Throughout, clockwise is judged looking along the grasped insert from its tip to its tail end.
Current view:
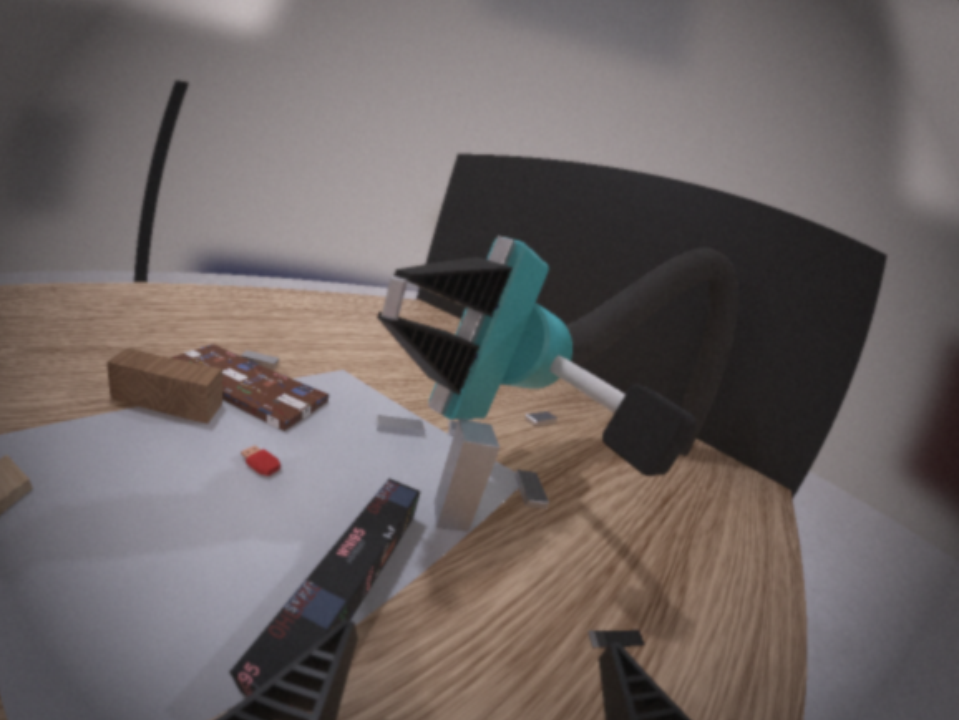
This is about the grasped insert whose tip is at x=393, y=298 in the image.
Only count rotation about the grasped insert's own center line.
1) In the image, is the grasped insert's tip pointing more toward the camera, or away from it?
Toward
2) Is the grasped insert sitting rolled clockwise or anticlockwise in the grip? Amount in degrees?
8° anticlockwise
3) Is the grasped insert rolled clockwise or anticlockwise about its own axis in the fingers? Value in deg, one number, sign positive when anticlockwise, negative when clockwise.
8
